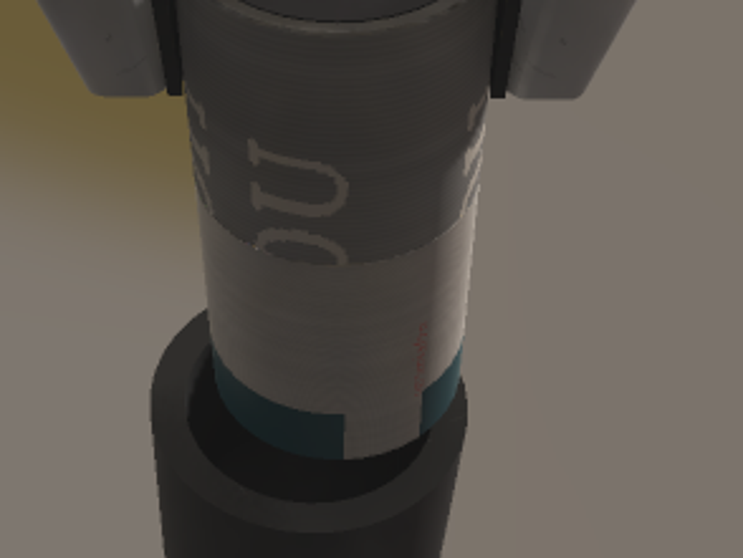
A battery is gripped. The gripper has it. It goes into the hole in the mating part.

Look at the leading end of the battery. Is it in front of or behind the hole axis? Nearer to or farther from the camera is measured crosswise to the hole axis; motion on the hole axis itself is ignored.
behind

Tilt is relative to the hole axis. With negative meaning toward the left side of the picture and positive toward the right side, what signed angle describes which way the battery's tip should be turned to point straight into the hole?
-3°

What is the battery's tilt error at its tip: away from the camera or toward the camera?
The tip is off by 2° toward the camera.

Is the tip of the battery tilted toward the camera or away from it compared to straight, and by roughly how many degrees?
Toward the camera, 2°

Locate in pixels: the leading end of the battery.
x=337, y=366

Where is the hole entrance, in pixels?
x=310, y=400

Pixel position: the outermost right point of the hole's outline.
x=433, y=409

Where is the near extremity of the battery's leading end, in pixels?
x=331, y=461

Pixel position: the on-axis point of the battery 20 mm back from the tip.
x=337, y=222

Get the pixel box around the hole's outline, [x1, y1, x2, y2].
[185, 306, 433, 502]

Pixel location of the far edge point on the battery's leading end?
x=342, y=278

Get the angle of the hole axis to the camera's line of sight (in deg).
39

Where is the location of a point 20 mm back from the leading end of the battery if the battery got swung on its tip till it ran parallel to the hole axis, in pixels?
x=347, y=228
